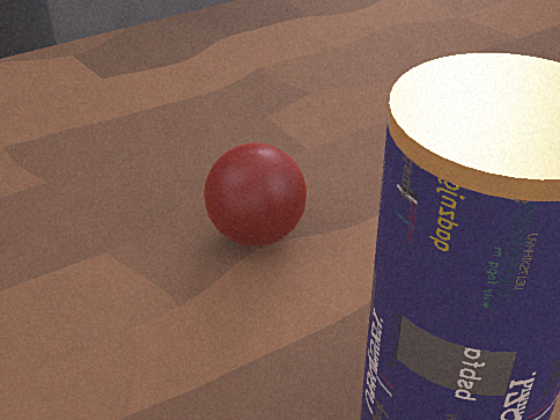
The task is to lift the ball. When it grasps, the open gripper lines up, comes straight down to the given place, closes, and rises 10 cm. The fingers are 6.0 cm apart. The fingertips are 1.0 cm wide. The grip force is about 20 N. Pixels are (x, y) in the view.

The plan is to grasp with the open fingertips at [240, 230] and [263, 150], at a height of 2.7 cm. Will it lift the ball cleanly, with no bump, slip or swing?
Yes
